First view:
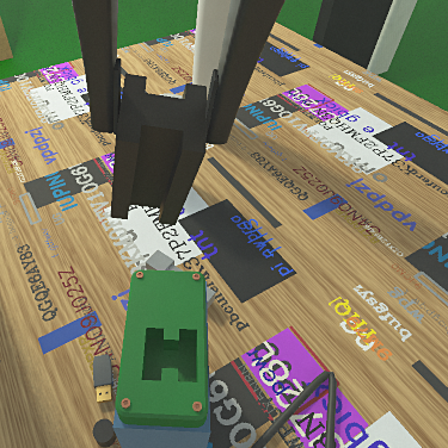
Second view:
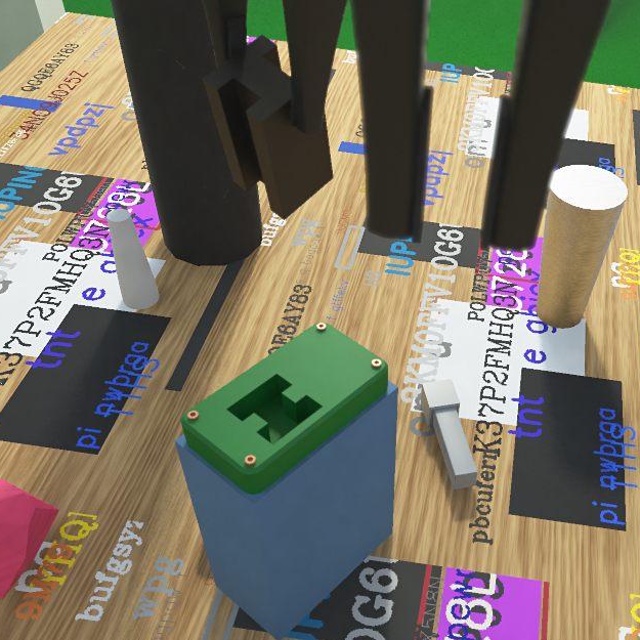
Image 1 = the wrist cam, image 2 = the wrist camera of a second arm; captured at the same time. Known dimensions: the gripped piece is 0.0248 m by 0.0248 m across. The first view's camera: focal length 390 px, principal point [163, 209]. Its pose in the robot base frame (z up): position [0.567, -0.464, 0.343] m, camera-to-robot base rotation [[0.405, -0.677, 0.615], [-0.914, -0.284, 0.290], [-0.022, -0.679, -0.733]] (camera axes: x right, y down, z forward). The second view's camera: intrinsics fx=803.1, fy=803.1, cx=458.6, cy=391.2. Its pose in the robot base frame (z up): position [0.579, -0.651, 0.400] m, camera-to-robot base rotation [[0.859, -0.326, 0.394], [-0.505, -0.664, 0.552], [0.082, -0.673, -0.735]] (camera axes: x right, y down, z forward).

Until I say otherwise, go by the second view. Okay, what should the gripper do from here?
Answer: Swing the gripped piece's rear end 5 degrees to the right and 18 degrees further from the camera, pivoting on its bottom. Shift the gripped piece 13 mm to the left and 23 mm nearer to the camera. Then push it straight in.
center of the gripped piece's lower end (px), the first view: [145, 193]
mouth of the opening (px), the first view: [170, 353]
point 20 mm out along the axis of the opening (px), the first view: [170, 337]
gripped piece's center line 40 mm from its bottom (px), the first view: [160, 129]
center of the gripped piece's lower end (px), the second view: [283, 179]
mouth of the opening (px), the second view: [274, 407]
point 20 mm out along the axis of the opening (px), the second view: [270, 375]
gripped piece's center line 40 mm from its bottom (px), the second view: [265, 96]
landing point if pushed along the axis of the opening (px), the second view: [300, 366]
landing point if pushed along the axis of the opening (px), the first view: [155, 311]
